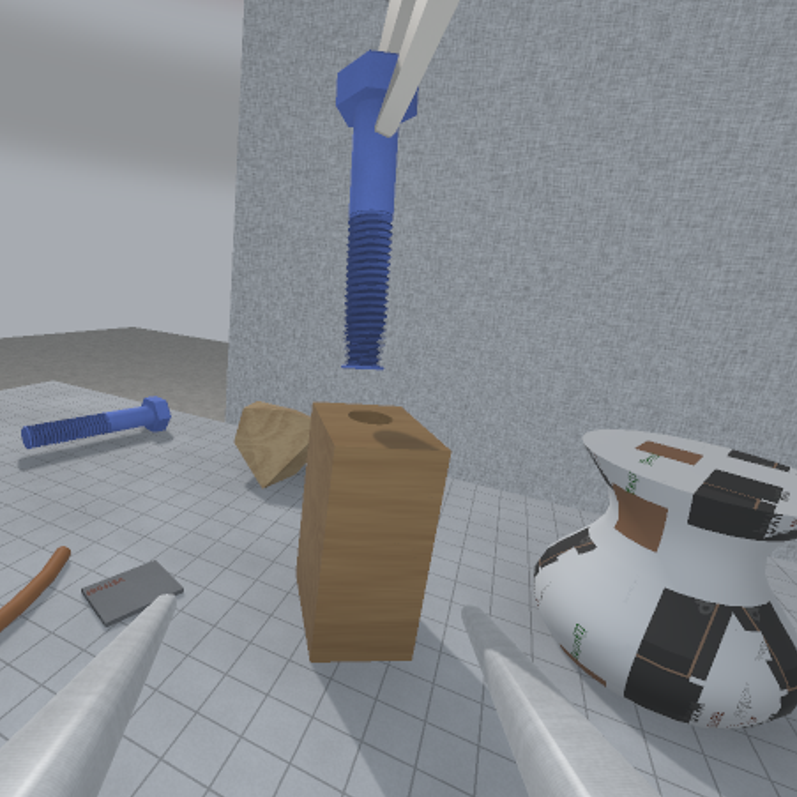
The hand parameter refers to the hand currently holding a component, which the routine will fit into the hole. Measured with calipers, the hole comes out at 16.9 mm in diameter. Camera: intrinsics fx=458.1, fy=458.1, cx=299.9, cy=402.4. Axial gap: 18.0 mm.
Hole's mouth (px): (370, 417)
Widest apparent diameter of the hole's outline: 46 px
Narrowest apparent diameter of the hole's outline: 13 px
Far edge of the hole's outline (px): (370, 411)
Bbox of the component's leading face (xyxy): [342, 368, 382, 370]
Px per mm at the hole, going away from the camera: 0.8
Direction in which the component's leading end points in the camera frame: [-0.04, 1.00, 0.08]
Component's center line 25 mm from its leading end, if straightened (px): (371, 298)
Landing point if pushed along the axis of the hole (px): (356, 416)
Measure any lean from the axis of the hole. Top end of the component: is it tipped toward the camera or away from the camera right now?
away
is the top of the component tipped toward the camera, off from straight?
no
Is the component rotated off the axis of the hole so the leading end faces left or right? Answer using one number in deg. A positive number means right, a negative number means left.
4
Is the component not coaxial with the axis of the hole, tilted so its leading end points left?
No
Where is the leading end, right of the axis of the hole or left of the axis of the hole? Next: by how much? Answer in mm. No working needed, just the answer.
5 mm left
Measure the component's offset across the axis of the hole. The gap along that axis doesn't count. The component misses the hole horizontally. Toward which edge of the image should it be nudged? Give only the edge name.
right
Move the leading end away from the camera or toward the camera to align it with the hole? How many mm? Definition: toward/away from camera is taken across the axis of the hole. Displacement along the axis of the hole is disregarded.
Hard to tell from this view: probably between 3 mm toward and 7 mm away. I'd look again from closer, or from another side.
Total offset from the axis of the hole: 5 mm
